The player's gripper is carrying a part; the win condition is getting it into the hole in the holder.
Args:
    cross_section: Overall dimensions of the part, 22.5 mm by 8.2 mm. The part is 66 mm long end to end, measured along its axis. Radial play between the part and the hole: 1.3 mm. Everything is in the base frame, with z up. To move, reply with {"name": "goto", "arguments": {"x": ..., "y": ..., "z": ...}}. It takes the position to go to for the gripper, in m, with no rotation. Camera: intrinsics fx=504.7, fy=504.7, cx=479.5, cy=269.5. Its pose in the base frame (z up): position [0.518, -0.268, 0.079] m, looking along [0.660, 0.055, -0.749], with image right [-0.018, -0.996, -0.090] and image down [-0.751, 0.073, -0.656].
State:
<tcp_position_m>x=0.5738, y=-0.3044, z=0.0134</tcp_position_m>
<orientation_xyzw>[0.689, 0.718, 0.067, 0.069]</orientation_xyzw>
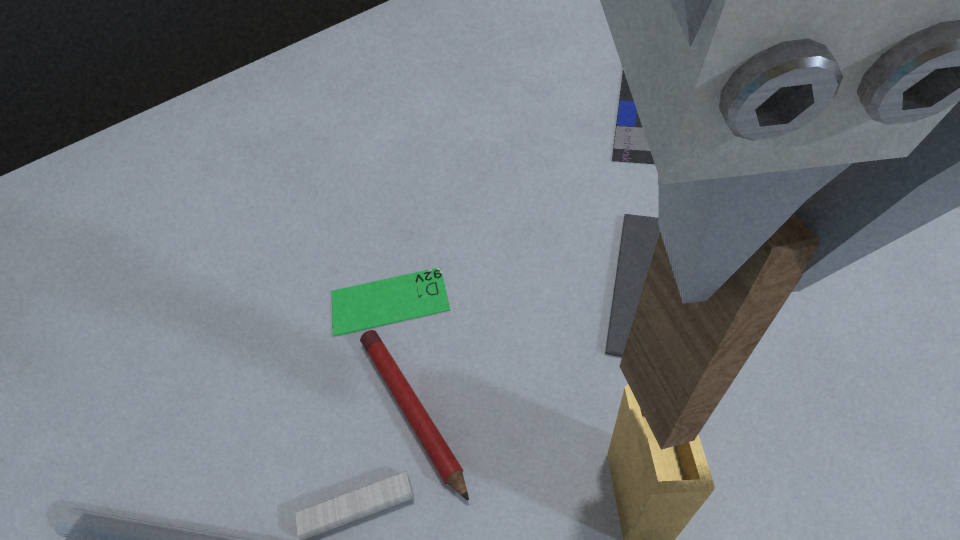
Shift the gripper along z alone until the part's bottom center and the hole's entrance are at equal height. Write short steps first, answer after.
Now at x=0.5738, y=-0.3044, z=0.0134
Move by x=0.0000, y=0.0000, z=-0.0207
x: 0.5738 + 0.0000 = 0.5738
y: -0.3044 + 0.0000 = -0.3044
z: 0.0134 - 0.0207 = -0.0073
Final answer: {"name": "goto", "arguments": {"x": 0.5738, "y": -0.3044, "z": -0.0073}}
